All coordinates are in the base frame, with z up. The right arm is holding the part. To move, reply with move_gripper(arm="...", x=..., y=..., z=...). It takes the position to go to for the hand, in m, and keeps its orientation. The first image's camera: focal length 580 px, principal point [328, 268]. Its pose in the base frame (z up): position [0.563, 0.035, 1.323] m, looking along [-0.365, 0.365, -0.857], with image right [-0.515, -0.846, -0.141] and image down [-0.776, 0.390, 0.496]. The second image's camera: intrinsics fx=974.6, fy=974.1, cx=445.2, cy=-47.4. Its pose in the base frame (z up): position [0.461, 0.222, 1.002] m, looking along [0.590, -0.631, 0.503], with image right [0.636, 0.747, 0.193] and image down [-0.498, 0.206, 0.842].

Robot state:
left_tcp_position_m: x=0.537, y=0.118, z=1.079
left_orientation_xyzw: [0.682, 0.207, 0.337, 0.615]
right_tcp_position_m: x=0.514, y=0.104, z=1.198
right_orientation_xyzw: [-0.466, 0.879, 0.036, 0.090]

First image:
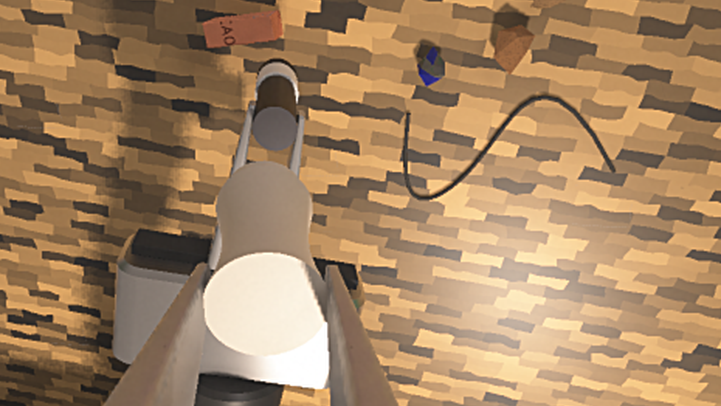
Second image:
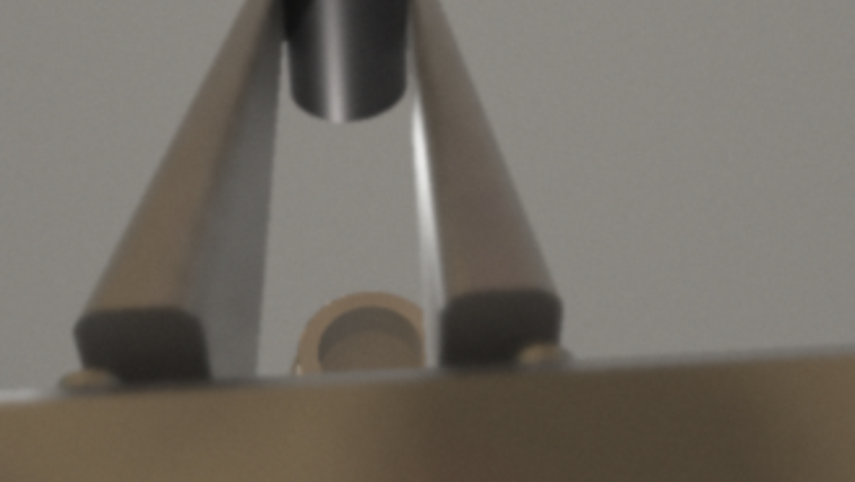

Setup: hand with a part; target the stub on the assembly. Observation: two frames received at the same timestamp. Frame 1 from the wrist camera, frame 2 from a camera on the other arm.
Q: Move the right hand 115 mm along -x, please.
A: move_gripper(arm="right", x=0.399, y=0.104, z=1.198)
